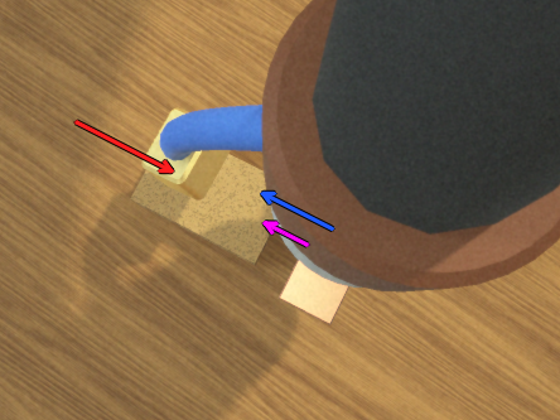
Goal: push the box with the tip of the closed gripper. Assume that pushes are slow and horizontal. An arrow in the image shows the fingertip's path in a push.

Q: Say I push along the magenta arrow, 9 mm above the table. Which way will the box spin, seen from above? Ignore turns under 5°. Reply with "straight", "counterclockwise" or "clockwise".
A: straight
